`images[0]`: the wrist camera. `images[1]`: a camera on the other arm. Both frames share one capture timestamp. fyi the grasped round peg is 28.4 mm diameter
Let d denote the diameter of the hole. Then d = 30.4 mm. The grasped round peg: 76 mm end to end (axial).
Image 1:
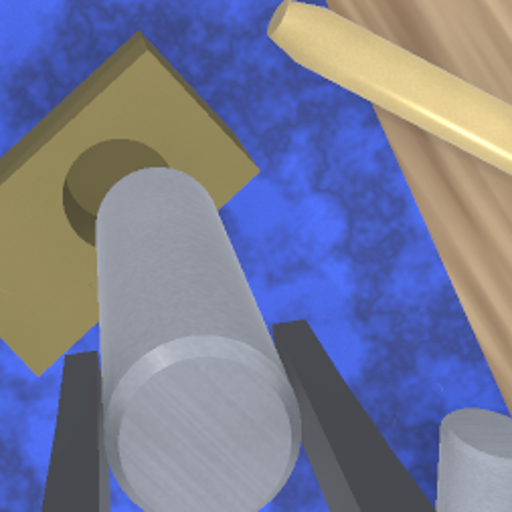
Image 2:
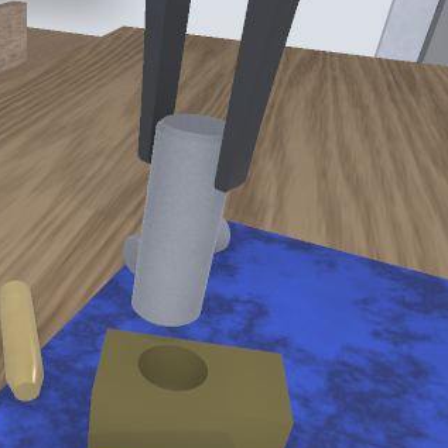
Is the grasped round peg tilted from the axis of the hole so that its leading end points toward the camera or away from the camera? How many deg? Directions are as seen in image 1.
2° toward

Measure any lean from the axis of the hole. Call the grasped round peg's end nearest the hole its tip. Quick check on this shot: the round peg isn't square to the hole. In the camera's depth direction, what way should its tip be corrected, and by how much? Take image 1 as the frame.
Away from the camera, 2°

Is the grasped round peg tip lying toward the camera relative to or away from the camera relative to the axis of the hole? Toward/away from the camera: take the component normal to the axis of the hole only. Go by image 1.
toward
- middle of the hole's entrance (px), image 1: [119, 195]
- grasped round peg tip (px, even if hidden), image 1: [156, 224]
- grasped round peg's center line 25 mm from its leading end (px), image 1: [167, 273]
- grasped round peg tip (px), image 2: [165, 309]
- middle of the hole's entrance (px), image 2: [172, 366]
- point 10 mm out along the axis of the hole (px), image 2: [176, 348]
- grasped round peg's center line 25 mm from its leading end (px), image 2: [174, 256]
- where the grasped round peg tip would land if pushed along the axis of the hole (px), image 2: [157, 359]
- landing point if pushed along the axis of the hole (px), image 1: [148, 187]
